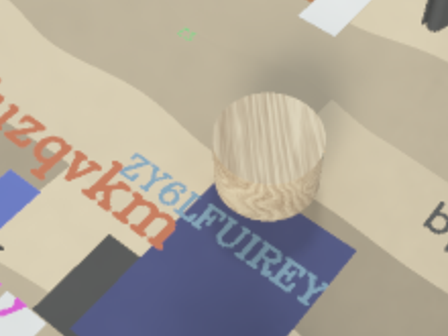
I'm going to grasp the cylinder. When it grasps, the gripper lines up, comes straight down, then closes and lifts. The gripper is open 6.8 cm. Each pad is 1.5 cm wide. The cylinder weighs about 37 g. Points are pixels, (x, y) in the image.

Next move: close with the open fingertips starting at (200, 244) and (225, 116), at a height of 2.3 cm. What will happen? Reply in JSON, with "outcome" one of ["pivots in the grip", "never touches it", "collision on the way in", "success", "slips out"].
{"outcome": "collision on the way in"}
